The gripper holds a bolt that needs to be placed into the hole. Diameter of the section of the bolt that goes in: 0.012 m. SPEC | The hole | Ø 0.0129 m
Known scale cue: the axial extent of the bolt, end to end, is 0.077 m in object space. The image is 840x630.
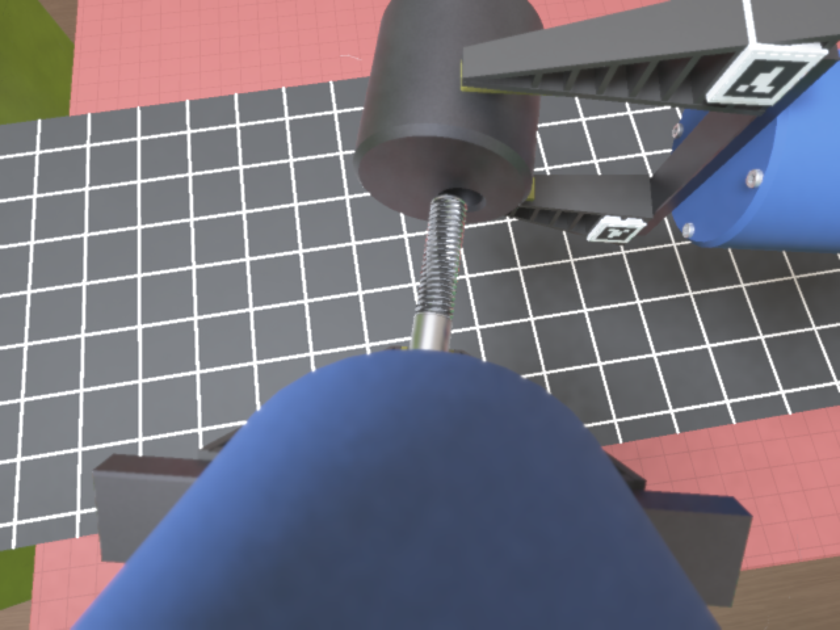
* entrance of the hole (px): [461, 200]
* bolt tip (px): [449, 203]
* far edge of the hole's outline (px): [460, 209]
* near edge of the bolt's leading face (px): [450, 194]
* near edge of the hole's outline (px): [463, 190]
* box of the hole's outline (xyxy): [441, 190, 481, 210]
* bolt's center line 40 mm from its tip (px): [433, 320]
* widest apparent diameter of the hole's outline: 40 px
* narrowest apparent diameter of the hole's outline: 20 px
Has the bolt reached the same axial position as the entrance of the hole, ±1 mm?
yes
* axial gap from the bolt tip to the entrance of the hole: 0.4 mm
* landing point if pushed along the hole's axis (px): [449, 202]
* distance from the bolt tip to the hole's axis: 4.6 mm
